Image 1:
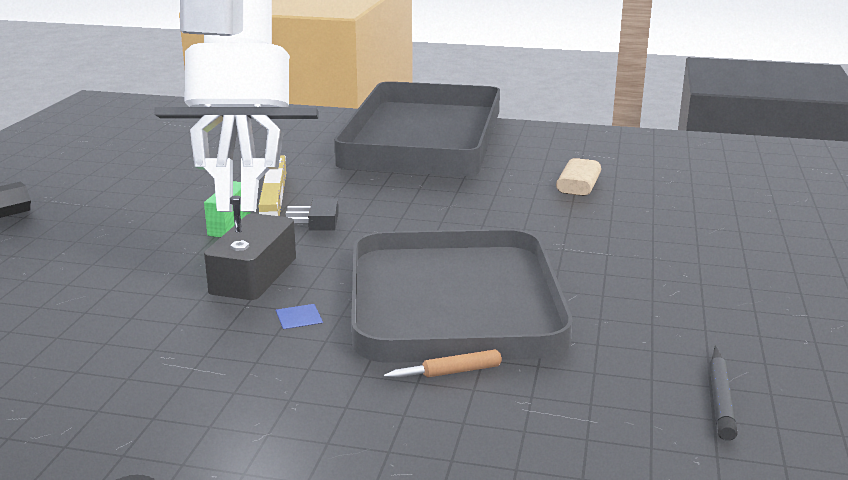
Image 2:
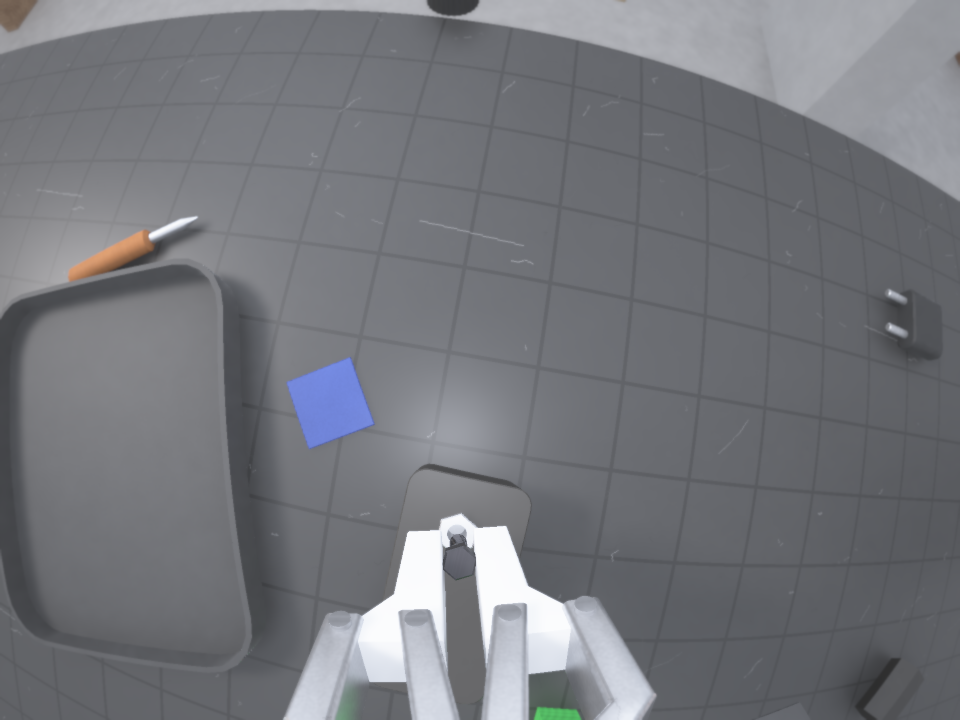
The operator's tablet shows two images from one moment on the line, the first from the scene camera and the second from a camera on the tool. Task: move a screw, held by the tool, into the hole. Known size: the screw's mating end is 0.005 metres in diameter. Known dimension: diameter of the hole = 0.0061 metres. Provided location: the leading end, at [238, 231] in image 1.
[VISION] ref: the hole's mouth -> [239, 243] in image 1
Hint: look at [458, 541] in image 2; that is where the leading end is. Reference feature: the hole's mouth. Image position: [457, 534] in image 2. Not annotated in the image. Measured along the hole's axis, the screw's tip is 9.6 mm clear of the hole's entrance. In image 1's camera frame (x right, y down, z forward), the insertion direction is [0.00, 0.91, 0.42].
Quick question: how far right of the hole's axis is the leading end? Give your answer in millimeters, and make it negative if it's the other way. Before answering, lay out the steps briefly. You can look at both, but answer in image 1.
Leading end at [238, 231], hole at [239, 243]
Gap along the axis ≈ 9.6 mm
Pushed straight in, it lands at [239, 243]
Its miss has a component of 0.1 px left
Scale that way ≈ 1.43 px/mm
Offset = 0.1 / 1.43 = 0.1 mm
Final answer: -0.1
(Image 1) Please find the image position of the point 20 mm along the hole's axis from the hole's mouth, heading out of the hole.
[237, 218]
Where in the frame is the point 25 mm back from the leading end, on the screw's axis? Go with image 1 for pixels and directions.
[235, 198]
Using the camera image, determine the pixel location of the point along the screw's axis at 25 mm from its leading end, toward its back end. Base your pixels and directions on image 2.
[459, 562]
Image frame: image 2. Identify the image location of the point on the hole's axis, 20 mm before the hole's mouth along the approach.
[458, 547]
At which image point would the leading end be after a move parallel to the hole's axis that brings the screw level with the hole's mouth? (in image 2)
[457, 535]
